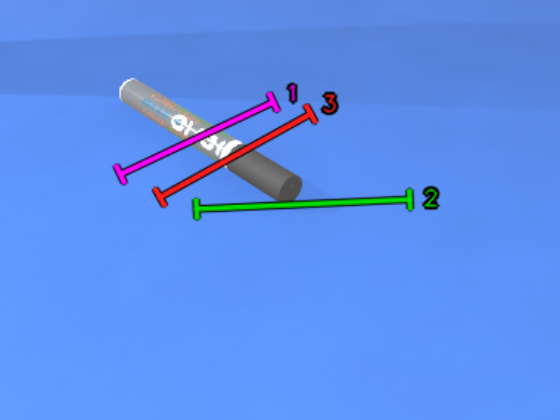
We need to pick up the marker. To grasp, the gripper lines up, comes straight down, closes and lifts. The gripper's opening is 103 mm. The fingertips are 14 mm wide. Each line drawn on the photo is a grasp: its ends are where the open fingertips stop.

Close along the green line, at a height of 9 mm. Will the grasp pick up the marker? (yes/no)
no
